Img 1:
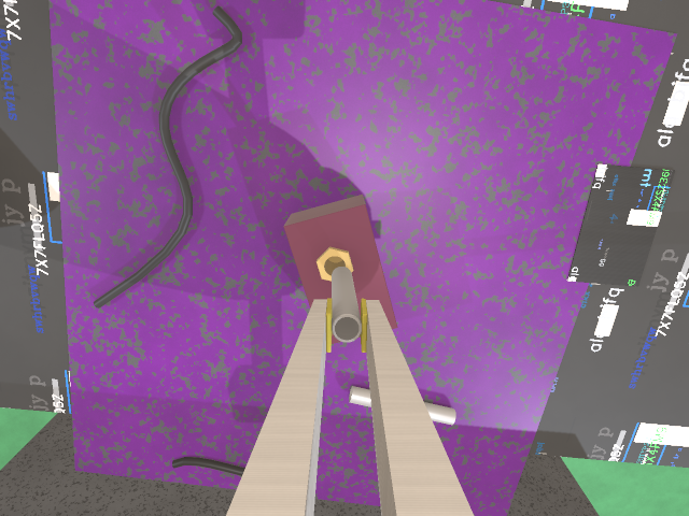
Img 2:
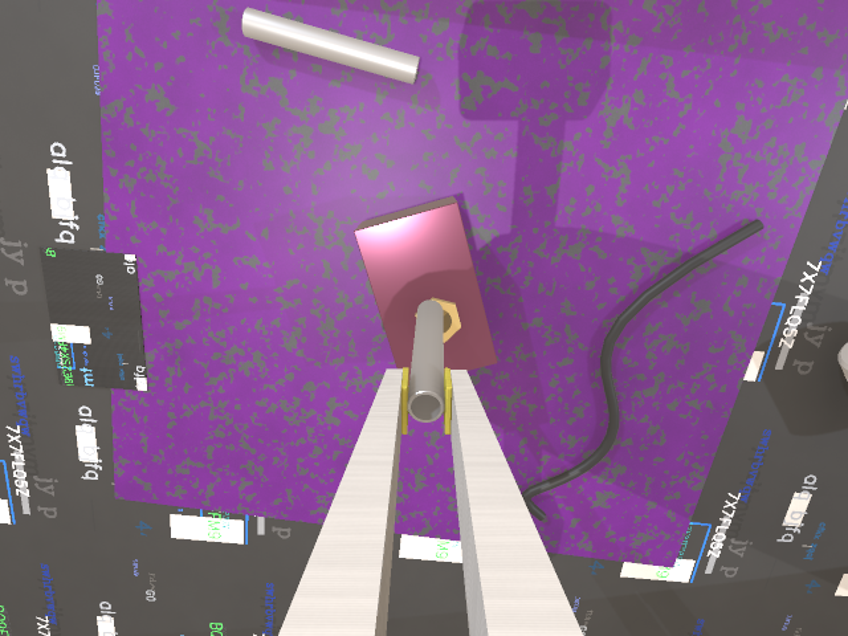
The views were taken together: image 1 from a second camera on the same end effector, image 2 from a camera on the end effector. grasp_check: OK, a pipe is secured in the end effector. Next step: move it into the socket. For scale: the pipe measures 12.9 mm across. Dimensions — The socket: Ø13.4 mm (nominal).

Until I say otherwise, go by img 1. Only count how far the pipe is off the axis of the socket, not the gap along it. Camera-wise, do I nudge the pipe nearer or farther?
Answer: nearer
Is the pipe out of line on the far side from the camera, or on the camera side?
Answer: On the far side from the camera, 5.7 mm.
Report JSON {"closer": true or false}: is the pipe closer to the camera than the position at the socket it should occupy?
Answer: {"closer": false}
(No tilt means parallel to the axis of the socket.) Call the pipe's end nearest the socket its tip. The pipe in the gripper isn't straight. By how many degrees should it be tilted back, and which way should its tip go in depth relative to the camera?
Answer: 5°, tip toward the camera
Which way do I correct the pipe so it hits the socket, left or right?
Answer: left
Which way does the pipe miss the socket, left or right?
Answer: right
